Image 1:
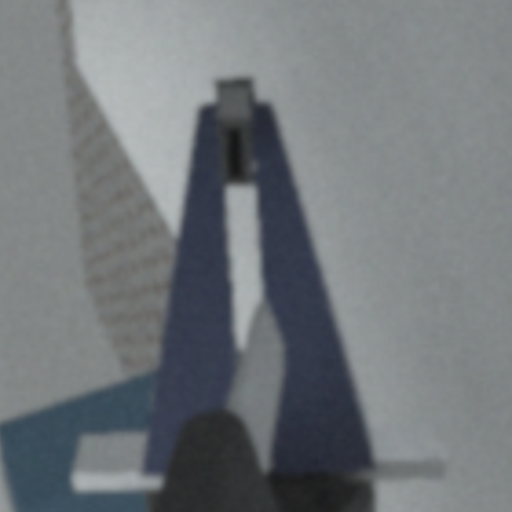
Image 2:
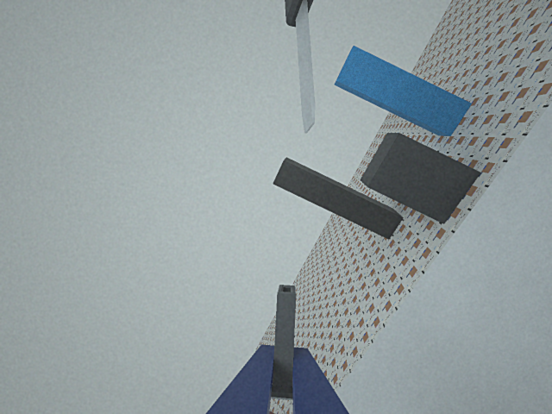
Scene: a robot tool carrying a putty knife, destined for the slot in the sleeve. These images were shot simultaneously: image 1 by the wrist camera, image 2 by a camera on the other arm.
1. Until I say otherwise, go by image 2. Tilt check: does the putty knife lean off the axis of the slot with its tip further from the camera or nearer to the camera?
nearer
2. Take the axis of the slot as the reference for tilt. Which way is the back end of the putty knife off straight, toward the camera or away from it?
Away from the camera, by 4°.
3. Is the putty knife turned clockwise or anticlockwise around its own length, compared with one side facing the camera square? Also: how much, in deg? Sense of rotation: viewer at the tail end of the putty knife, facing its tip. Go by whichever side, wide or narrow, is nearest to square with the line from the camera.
anticlockwise, 23°
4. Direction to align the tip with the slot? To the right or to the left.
left
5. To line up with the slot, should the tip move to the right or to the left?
left
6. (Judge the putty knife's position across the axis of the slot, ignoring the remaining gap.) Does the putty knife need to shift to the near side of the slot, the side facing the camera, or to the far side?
far
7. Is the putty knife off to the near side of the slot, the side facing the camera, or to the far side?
near
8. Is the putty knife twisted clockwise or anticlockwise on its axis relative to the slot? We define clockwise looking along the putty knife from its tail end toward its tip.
anticlockwise
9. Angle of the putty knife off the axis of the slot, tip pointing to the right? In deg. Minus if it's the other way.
6
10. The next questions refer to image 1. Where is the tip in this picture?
[272, 322]
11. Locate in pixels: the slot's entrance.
[235, 153]
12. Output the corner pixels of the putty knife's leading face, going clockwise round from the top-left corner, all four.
[260, 299], [265, 297], [283, 345], [278, 346]
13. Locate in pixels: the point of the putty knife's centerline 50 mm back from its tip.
[241, 462]
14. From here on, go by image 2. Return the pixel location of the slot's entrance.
[287, 288]
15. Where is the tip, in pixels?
[309, 128]
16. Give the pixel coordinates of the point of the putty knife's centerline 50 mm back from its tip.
[301, 22]
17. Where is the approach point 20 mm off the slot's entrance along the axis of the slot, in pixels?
[289, 241]
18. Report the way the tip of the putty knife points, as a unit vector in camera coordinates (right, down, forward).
[0.04, 0.98, -0.18]
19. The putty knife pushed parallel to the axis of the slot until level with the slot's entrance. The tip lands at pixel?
[302, 295]
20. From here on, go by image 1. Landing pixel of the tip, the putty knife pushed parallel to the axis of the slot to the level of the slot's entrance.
[264, 199]
